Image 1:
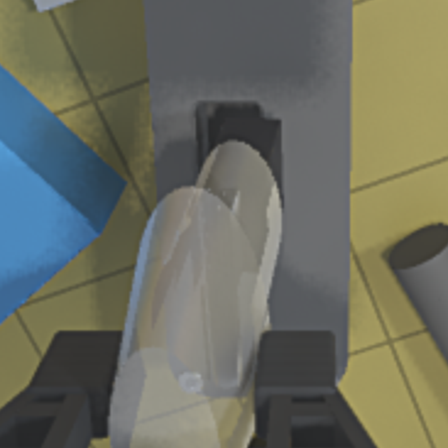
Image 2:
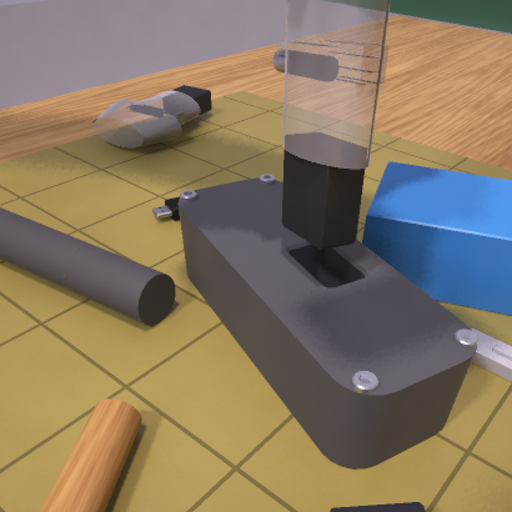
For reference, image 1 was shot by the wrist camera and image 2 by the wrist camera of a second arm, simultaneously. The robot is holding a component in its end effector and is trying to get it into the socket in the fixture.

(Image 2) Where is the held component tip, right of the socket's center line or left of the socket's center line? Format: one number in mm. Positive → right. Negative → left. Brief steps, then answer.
Tip at (317, 234), socket at (326, 261)
Gap along the axis ≈ 12.8 mm
Pushed straight in, it lands at (314, 273)
Its miss has a component of 10.9 px left
Scale that way ≈ 3.27 px/mm
Offset = 10.9 / 3.27 = 3.3 mm
=> -3.3
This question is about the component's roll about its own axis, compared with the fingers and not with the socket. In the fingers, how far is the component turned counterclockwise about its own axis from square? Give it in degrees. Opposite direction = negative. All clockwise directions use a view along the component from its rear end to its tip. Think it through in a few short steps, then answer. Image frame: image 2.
Across its tip, its midline runs from (301, 237) to (333, 231)
Square in the fingers, that would run from (300, 237) to (333, 231)
So it's rolled about 0°
=> 0
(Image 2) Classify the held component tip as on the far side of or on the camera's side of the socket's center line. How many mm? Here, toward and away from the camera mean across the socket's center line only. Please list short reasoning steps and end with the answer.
Image 2: tip at (317, 234), socket at (326, 261)
Image 1: tip at (255, 161), socket at (228, 156)
Let g be the gap along the axis, d the offset away from image 2's camera, and s the offset to the right in image 2
s ≈ -3.3 mm
In image 2 it looks 7.1 mm out along the axis: 0.85 g + 0.52 d + 0.01 s = 7.1
In image 1 it looks -0.4 mm out along the axis: 0.38 g + 0.87 d - 0.32 s = -0.4
Solving: g = 12.8 mm, d = -7.3 mm
=> 7.3 mm to the camera's side
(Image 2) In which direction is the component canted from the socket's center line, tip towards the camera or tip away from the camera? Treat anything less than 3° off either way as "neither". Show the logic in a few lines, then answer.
If it were straight, the component would be seen about 61° from end-on
It's seen about 70° from end-on
Its rear end leans 70 - 61 = 9° away from the camera, so its tip points towards the camera
=> Towards
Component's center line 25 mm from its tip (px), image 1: (235, 227)
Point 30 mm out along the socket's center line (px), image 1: (213, 212)
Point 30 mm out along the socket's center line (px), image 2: (336, 163)
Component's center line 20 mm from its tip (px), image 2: (323, 158)
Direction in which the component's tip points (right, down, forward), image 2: [-0.04, 0.81, 0.59]
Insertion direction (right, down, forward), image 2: [-0.04, 0.71, 0.71]
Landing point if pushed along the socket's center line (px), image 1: (259, 140)
